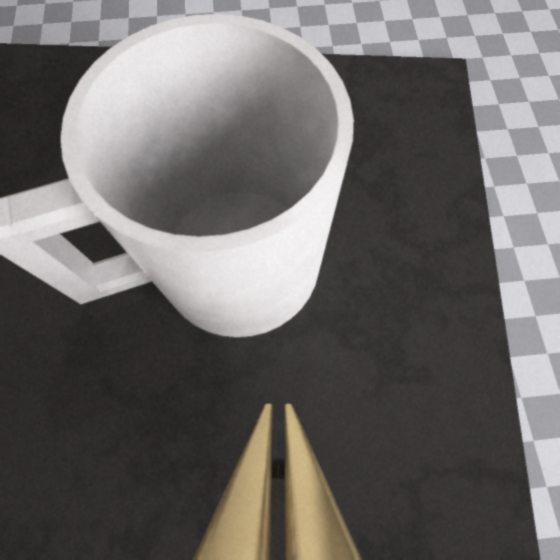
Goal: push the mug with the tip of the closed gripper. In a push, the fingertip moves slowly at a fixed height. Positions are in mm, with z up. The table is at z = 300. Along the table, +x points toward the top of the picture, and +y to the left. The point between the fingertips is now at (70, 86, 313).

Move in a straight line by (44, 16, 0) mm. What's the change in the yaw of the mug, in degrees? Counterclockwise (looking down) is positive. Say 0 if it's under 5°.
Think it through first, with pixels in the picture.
The push goes from (278, 412) to (238, 295).
In the picture, it goes mostly up.
The center of mass is at (213, 222). Projected to the push's height, it's at (222, 251).
The push's line passes through the center of mass.
Pushing up, through the center of mass, slides it with almost no turn.
Answer: 0

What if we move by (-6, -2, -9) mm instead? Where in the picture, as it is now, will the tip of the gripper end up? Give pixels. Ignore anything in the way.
(283, 429)

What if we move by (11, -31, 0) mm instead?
(364, 381)

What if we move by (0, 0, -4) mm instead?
(278, 412)
